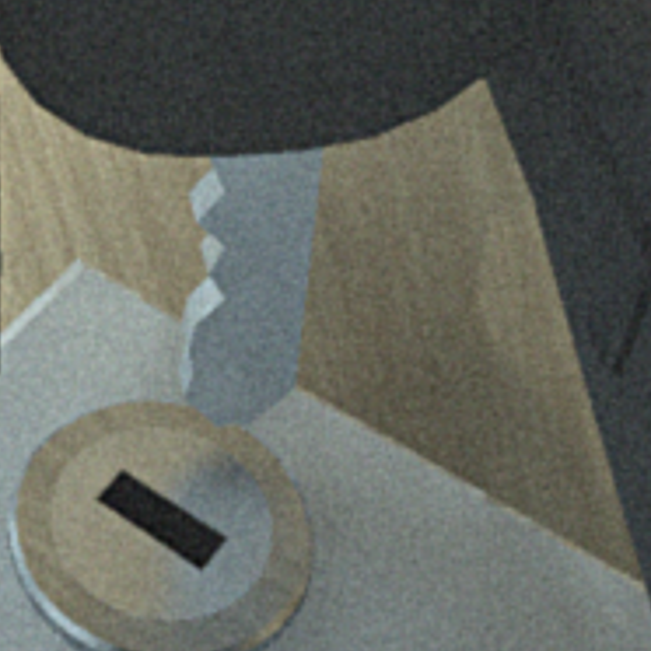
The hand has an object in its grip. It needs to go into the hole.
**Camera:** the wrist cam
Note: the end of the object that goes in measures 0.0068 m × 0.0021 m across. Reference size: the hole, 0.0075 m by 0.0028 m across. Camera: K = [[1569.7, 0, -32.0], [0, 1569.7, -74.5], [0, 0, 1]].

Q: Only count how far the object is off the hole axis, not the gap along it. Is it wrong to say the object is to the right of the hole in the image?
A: No
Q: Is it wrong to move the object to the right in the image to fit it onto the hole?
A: Yes
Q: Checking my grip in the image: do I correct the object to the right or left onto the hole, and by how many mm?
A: Left, 3 mm
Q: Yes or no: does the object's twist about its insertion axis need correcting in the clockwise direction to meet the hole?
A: Yes
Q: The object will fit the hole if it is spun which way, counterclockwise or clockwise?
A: clockwise
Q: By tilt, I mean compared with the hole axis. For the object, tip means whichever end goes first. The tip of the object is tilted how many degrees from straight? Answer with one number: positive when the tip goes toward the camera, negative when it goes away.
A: -2°
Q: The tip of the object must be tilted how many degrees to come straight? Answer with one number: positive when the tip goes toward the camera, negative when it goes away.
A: +2°
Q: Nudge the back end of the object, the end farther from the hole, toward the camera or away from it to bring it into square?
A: Away from it
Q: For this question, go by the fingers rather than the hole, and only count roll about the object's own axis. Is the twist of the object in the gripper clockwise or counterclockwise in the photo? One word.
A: counterclockwise
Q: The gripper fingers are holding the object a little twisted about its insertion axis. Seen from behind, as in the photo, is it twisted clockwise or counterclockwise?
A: Counterclockwise
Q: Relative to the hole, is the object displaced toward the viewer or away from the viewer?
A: Away from the viewer
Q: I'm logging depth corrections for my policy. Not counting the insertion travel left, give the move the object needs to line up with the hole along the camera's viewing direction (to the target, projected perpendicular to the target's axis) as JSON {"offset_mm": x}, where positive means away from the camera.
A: {"offset_mm": -6}
